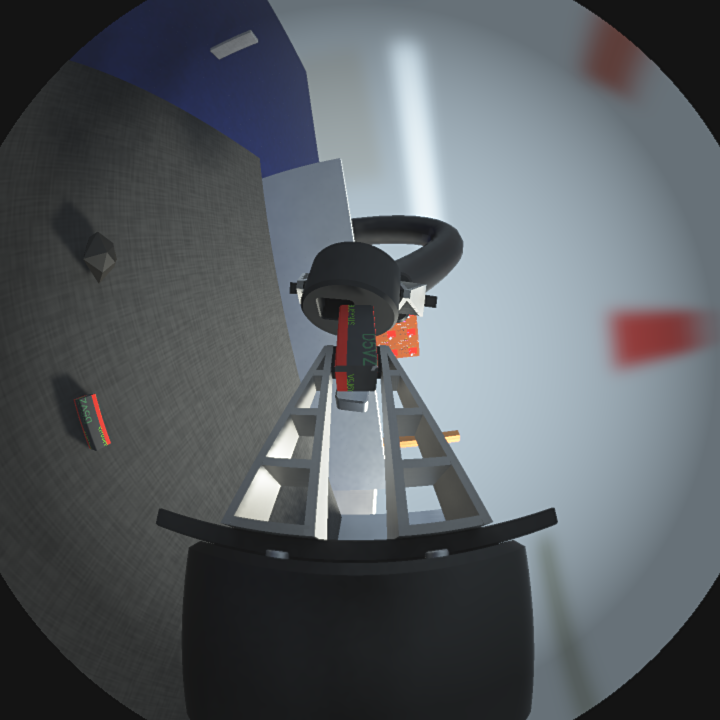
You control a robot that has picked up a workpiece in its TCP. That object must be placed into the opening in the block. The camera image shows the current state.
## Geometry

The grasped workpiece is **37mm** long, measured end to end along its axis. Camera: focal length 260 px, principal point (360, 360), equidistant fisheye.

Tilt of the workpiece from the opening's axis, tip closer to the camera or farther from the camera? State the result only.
farther
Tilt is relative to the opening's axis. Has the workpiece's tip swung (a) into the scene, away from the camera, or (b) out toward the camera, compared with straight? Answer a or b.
a
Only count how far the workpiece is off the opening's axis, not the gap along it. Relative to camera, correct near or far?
Far
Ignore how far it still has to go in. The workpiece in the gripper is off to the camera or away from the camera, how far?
To the camera, 3 mm.
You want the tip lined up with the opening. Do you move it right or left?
left
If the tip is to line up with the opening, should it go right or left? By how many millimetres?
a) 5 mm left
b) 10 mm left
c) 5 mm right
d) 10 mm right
b
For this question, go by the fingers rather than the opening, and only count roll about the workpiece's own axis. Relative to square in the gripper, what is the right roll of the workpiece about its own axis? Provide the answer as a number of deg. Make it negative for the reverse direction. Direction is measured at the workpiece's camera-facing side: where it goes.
0
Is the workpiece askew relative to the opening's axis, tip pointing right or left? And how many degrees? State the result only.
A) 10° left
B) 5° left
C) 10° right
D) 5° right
B
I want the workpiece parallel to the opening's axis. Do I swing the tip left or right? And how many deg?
right, 5°
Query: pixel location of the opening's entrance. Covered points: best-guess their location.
(336, 310)
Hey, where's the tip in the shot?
(356, 318)
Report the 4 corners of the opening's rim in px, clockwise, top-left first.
(316, 298), (352, 301), (354, 321), (321, 318)
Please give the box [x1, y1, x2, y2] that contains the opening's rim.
[316, 298, 354, 321]
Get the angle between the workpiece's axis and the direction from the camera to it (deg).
38°
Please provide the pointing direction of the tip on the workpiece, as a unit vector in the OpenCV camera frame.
[-0.01, -0.73, 0.69]
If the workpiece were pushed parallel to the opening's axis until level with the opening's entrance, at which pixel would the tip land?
(357, 310)
